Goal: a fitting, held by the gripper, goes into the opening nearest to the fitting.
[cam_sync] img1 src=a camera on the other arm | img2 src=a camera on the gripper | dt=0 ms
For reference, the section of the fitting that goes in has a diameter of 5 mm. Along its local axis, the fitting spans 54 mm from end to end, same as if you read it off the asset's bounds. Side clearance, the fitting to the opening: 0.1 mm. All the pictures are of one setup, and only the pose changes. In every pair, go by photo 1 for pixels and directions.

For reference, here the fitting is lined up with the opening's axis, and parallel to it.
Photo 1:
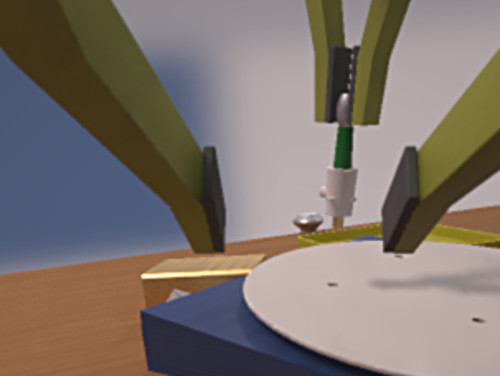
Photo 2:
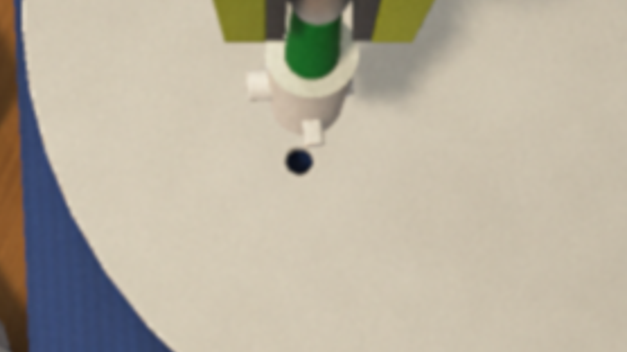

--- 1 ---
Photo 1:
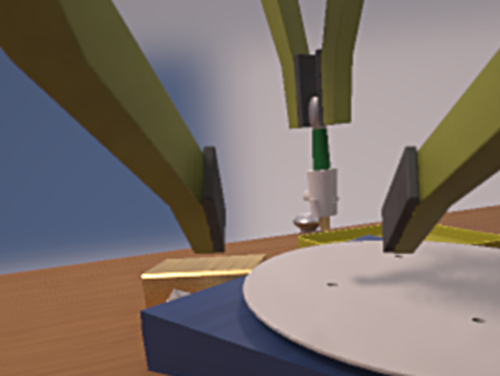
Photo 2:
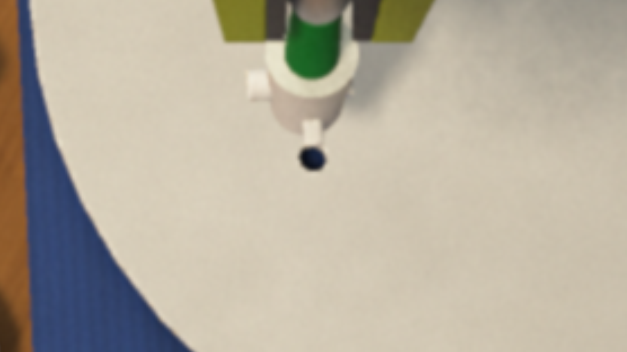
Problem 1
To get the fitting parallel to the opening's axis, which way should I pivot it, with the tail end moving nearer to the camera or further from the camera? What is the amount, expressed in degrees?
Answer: Nearer, 4°
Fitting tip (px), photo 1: x=325, y=231
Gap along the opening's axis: 23.3 mm

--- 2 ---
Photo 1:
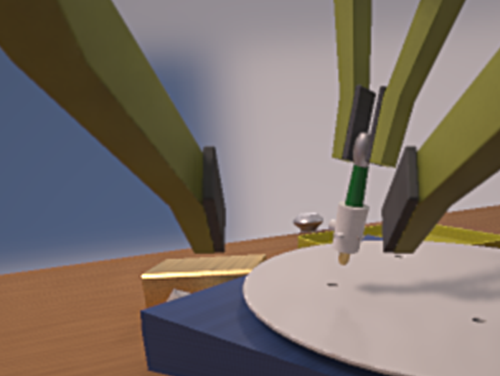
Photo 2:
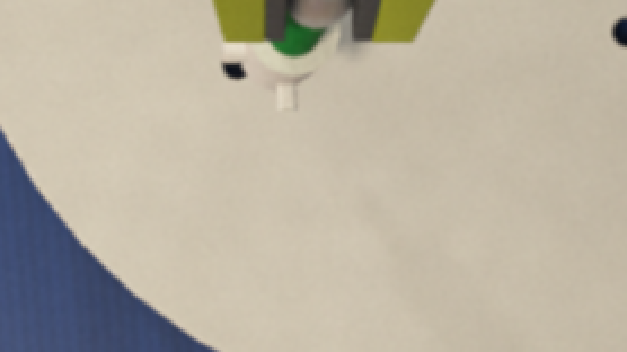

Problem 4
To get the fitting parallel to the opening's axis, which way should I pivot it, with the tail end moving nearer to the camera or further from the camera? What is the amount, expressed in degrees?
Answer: Further, 4°
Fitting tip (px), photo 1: x=342, y=264
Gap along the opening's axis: 11.0 mm

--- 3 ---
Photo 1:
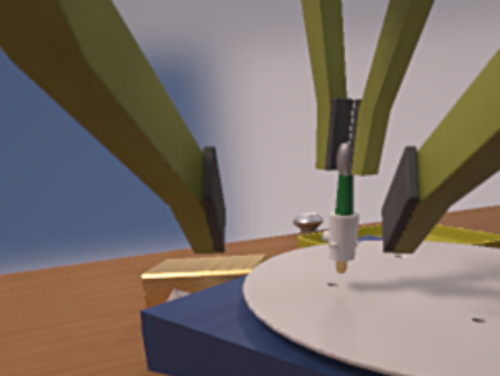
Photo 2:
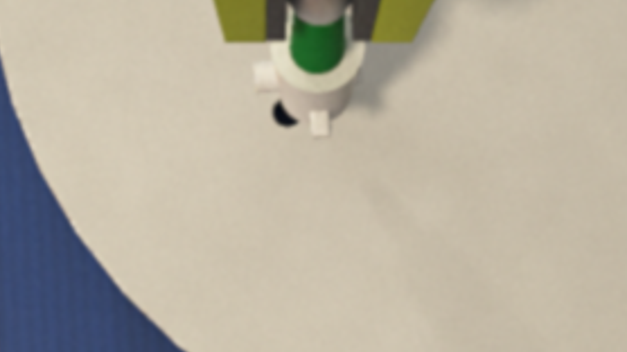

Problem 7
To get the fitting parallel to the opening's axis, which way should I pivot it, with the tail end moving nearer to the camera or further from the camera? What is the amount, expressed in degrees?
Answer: Further, 1°
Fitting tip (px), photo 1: x=341, y=272
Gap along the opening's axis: 6.5 mm

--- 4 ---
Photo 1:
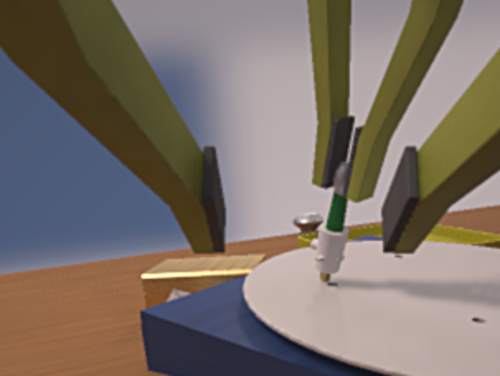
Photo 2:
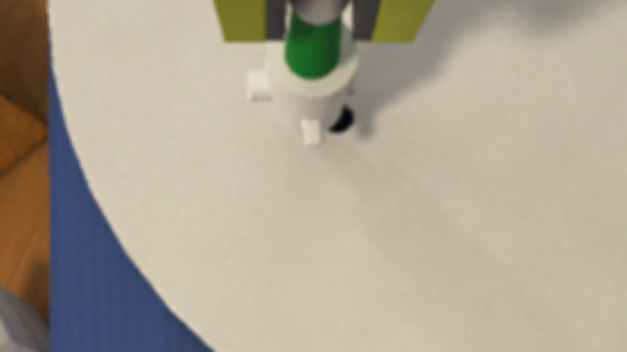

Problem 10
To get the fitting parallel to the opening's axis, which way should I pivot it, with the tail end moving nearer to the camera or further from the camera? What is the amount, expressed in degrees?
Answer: Further, 12°
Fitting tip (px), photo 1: x=324, y=280
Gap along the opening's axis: 0.5 mm
